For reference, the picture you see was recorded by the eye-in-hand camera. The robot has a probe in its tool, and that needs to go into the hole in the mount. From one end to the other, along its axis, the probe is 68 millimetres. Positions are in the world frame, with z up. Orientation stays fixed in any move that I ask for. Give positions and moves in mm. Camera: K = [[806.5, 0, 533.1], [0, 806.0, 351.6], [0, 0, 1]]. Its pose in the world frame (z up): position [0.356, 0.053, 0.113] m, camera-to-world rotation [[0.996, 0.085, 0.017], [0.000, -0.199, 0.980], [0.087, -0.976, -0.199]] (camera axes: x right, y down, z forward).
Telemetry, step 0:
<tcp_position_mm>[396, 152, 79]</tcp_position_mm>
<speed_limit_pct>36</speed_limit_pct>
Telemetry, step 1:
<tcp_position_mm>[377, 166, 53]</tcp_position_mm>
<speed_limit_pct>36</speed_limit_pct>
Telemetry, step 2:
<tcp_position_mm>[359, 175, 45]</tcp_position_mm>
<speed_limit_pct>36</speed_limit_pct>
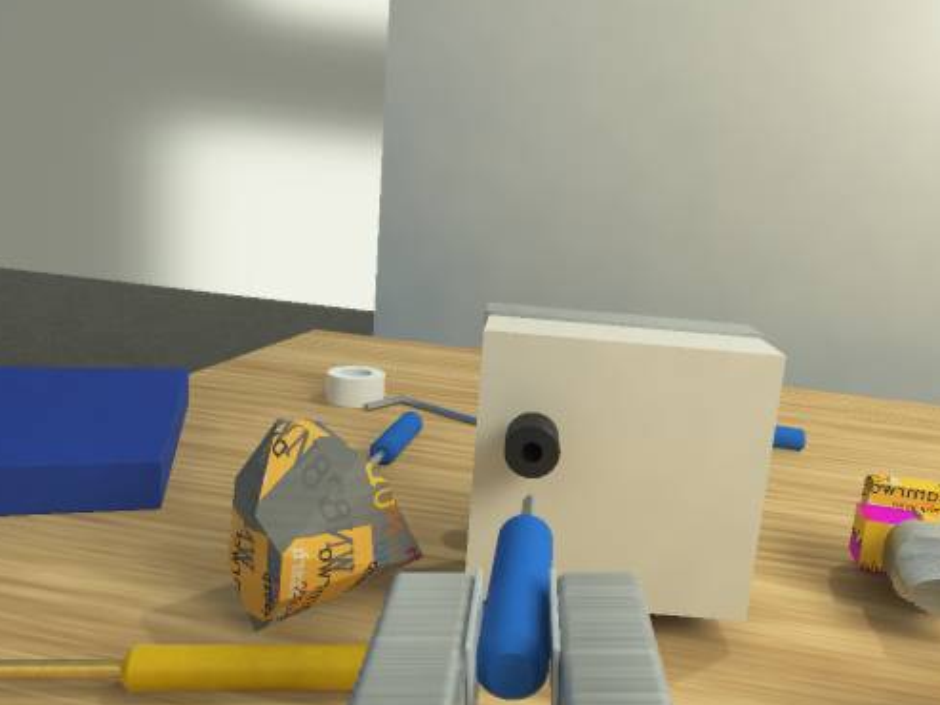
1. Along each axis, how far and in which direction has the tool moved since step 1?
[-18, 9, -8]

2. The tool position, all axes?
[359, 175, 45]
